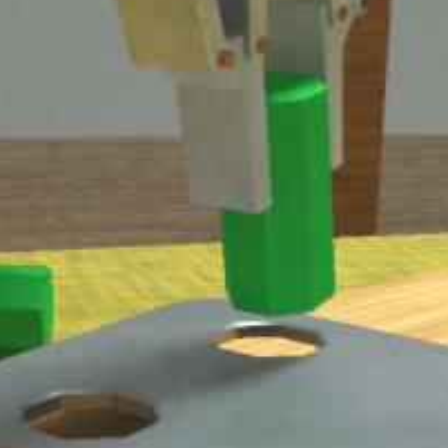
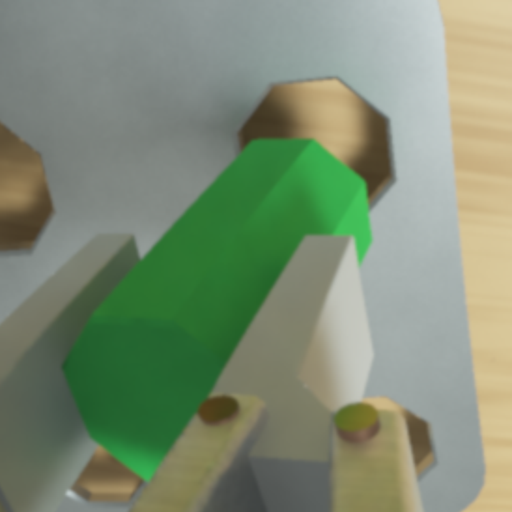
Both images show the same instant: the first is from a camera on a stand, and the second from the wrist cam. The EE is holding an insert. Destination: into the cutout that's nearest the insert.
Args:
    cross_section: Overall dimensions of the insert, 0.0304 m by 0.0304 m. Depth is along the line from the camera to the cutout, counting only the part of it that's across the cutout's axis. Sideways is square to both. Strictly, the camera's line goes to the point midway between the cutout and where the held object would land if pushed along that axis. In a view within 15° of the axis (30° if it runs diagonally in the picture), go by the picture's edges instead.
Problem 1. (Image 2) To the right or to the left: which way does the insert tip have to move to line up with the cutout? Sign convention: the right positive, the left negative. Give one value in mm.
0.1

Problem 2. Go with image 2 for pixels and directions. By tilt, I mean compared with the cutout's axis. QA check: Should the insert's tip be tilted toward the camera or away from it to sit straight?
The tip should be tilted 5° away from the camera.

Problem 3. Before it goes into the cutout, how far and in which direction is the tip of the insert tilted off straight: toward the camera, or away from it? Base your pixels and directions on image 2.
5° toward the camera

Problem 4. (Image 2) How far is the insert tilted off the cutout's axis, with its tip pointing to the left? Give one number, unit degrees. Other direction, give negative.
-10

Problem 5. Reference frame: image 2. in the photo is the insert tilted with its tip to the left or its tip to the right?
right

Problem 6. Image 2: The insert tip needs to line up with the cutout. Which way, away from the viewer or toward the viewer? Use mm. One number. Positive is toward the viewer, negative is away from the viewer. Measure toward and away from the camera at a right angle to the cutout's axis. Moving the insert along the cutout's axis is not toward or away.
5.5

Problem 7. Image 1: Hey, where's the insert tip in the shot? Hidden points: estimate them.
[280, 294]

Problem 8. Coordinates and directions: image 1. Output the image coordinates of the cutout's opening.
[269, 338]

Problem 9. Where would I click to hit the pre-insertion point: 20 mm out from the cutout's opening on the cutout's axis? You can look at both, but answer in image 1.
[271, 273]

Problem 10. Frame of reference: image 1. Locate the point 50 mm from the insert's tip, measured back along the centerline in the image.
[270, 131]

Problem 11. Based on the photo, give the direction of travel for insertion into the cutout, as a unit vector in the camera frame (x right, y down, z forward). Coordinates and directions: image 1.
[-0.05, 0.97, 0.26]

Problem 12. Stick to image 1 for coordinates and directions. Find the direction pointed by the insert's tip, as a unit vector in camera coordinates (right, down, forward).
[0.04, 0.91, 0.41]

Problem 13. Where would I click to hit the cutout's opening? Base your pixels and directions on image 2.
[313, 157]

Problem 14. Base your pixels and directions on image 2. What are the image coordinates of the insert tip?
[296, 210]

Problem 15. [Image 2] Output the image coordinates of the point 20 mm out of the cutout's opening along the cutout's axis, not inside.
[301, 196]

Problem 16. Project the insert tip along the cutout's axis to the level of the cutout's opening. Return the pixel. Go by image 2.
[306, 179]

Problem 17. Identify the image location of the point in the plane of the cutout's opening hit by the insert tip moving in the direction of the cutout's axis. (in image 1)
[278, 343]

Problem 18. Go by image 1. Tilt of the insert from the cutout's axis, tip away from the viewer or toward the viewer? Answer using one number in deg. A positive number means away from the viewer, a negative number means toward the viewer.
9
